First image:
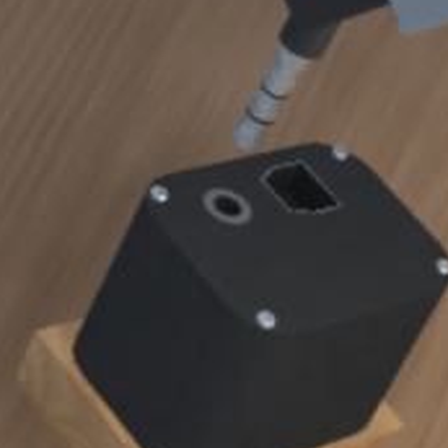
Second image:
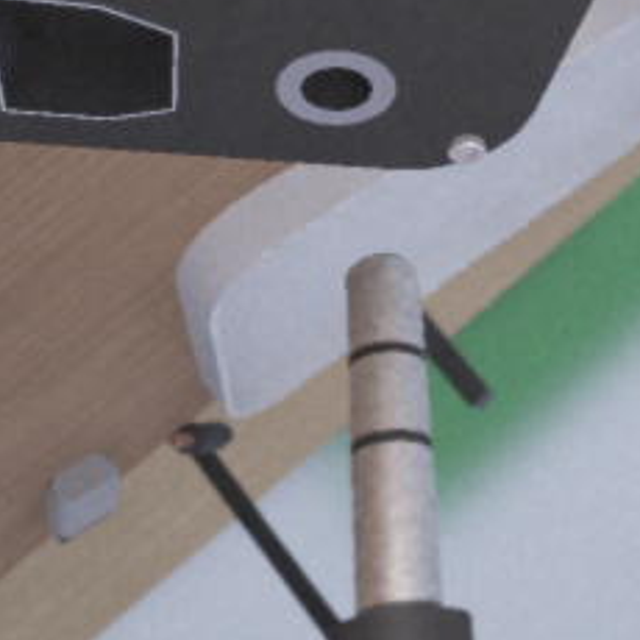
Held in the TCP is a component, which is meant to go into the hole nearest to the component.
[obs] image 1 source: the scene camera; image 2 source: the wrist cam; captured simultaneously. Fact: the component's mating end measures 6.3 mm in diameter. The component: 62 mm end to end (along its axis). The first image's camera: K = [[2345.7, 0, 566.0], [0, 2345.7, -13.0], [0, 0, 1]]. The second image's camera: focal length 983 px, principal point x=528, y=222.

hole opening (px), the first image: x=227, y=206
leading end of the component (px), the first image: x=243, y=144
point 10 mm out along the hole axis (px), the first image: x=244, y=173
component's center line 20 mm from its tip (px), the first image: x=281, y=77
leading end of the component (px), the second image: x=381, y=265
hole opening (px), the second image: x=336, y=89
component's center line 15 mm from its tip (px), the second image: x=390, y=426
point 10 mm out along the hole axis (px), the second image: x=339, y=177
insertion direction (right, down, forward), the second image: [-0.12, -0.86, 0.50]
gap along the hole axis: 18.3 mm
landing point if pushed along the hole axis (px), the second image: x=372, y=100
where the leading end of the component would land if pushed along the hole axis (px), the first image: x=212, y=205
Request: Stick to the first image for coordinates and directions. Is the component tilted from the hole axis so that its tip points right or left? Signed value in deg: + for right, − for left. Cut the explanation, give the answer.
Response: -3
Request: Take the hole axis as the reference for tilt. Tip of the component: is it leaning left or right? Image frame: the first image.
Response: Left.
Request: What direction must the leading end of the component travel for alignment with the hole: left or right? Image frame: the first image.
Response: right
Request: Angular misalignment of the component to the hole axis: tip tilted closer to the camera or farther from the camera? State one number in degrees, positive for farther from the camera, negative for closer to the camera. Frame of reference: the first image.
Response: +1
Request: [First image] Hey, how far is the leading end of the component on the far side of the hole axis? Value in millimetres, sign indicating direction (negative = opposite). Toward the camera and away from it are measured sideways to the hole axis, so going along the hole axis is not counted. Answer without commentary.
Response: -2.3
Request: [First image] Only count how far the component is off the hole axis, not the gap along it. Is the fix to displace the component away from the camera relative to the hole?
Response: Yes
